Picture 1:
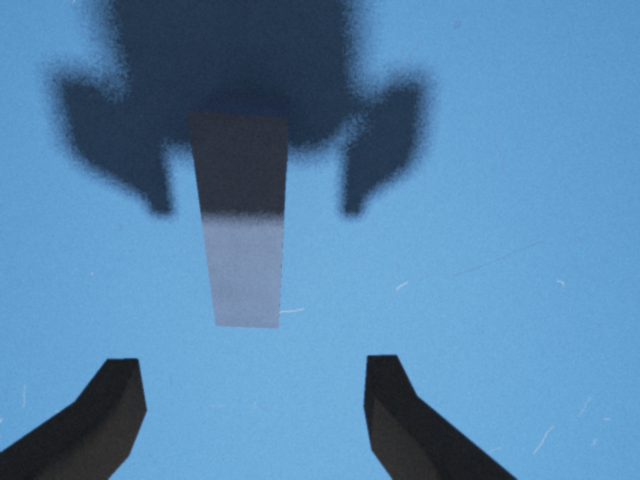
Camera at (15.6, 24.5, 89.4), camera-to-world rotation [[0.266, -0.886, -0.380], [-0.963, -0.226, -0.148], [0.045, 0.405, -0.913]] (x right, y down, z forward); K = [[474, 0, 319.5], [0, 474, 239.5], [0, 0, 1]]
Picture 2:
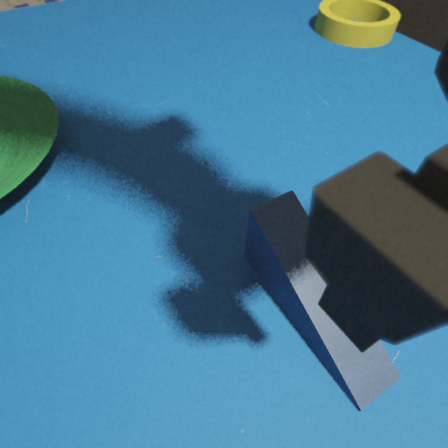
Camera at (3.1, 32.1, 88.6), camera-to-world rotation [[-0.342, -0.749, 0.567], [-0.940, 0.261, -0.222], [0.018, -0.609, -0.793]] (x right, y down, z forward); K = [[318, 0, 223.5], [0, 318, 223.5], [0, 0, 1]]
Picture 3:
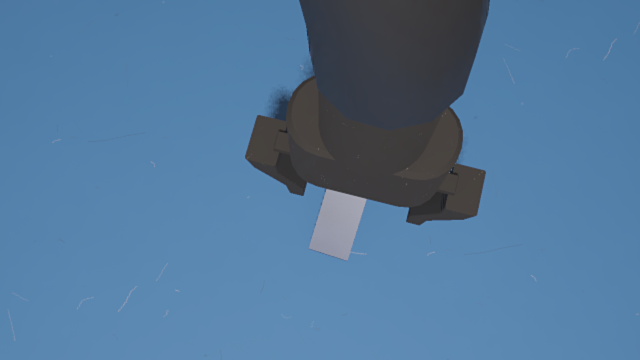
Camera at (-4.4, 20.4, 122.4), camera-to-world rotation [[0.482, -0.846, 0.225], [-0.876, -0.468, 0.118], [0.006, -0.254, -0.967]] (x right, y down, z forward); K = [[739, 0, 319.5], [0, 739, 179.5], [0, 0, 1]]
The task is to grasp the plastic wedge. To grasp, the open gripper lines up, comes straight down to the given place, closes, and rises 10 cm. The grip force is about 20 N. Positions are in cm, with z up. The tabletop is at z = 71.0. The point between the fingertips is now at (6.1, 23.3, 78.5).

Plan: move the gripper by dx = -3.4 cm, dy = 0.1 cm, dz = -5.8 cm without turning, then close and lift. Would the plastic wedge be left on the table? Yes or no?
Yes

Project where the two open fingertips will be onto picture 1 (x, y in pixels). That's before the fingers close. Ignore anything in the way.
(172, 353) and (321, 351)

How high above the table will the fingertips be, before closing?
1.7 cm

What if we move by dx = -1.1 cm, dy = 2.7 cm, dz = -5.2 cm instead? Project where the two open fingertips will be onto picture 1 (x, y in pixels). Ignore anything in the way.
(108, 303) and (274, 302)

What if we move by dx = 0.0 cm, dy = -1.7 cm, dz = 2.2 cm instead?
(187, 459) and (440, 453)

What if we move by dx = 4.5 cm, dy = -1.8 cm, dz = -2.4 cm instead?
(245, 226) and (453, 226)
